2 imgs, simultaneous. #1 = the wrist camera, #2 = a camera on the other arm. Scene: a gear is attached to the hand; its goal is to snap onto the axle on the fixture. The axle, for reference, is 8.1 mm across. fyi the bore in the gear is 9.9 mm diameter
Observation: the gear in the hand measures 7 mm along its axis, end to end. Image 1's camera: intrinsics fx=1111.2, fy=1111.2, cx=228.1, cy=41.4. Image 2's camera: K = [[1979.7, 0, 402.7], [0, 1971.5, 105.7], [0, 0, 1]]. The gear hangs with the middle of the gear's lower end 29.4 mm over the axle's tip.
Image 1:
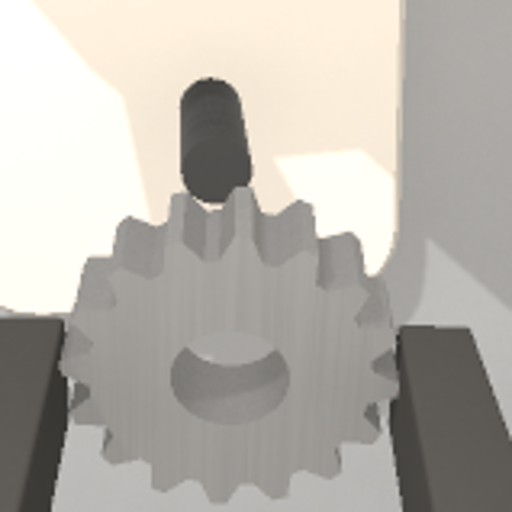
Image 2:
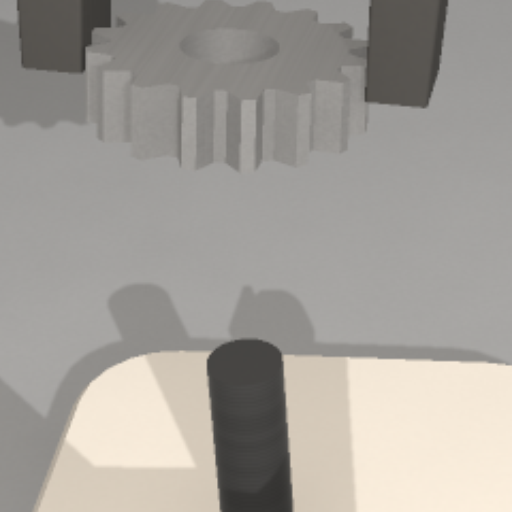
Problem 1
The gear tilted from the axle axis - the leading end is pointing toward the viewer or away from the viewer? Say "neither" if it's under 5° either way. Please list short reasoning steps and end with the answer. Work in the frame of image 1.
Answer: If it were straight, the gear would be seen about 31° from end-on
It's seen about 39° from end-on
Its rear end leans 39 - 31 = 8° away from the viewer, so its leading end points toward the viewer
Answer: toward
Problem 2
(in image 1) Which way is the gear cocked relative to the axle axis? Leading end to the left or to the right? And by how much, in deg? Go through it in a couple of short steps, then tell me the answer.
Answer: Leading end at [231, 321]
10 mm back along its center line: [229, 401]
If it were straight, that would be at [237, 387]
The difference has a component of 9.7 px to the left
At about 12.51 px/mm, that's 9.7 / 12.51 = 0.8 mm
Its rear end leans asin(0.8 / 10) = 5° that way, so its leading end points to the right
Answer: 5° right
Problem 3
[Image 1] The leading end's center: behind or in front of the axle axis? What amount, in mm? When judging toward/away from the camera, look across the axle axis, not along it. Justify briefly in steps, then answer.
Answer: Image 1: leading end at [231, 321], axle at [216, 171]
Image 2: leading end at [228, 115], axle at [244, 361]
Let g be the gap along the axis, d the offset away from image 1's camera, and s the offset to the right in image 1
s ≈ -0.1 mm
In image 1 it looks 13.2 mm out along the axis: 0.39 g + 0.92 d = 13.2
In image 2 it looks 24.5 mm out along the axis: 0.8 g + 0.6 d + 0.09 s = 24.5
Solving: g = 29.1 mm, d = 2.0 mm
Answer: 2.0 mm behind
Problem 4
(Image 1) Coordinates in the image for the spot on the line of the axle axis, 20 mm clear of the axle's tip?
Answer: [225, 253]
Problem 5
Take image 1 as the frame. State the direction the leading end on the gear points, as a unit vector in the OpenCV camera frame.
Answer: [0.01, -0.42, 0.91]
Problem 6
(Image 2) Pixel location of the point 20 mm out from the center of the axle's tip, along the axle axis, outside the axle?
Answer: [231, 203]
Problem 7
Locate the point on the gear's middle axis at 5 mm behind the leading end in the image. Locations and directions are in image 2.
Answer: [229, 68]
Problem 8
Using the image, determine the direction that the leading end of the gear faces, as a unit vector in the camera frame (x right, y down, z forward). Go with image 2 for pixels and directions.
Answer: [-0.06, 0.92, 0.38]
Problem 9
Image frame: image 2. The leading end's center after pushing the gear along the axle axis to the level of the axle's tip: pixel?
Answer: [247, 351]
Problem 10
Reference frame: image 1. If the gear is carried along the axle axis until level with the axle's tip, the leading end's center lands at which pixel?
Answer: [217, 185]
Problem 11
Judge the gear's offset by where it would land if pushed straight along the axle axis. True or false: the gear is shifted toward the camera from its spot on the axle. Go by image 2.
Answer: False
